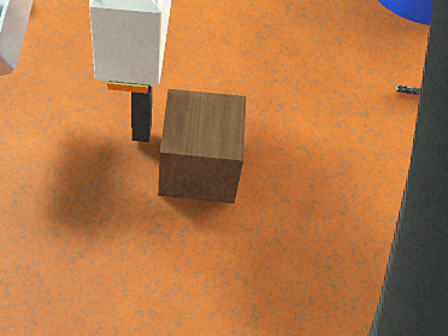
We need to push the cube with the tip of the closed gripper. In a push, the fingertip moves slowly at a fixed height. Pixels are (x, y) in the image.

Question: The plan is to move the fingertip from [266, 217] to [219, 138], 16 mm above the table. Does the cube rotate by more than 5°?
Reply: Yes
